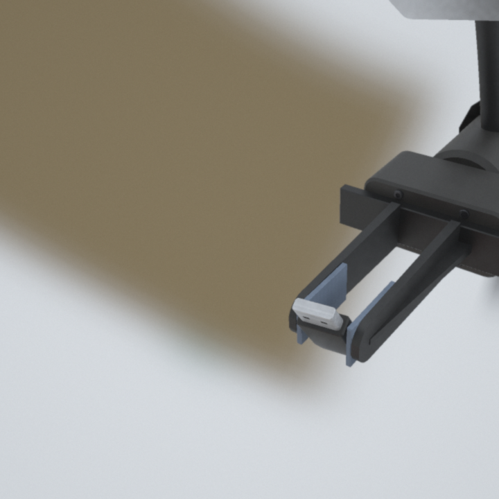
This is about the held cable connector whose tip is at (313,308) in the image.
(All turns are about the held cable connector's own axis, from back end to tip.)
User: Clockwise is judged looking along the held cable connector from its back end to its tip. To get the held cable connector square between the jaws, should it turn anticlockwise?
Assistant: yes
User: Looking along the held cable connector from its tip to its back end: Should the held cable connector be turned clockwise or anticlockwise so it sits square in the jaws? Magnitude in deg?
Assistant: 7° clockwise
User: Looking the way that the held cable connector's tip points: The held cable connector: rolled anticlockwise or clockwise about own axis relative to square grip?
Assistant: clockwise
